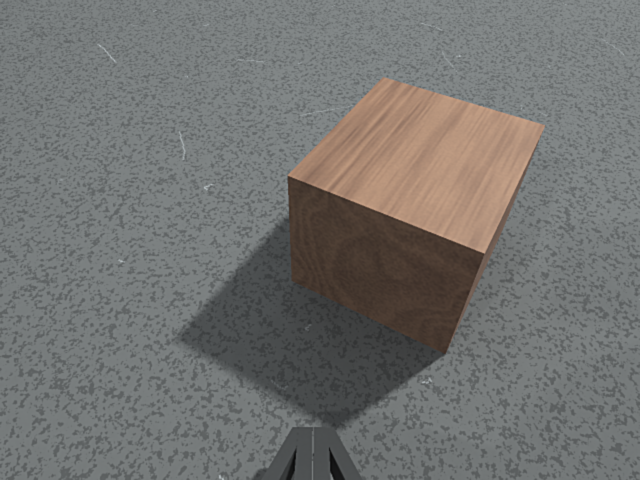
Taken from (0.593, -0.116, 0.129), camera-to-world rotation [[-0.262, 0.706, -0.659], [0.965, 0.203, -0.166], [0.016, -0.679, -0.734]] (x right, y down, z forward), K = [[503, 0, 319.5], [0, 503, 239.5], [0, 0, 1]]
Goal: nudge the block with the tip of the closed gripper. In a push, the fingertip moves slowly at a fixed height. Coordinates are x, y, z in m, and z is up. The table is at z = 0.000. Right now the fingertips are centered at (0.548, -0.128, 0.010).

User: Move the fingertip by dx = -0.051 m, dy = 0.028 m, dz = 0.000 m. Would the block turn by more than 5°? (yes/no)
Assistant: yes
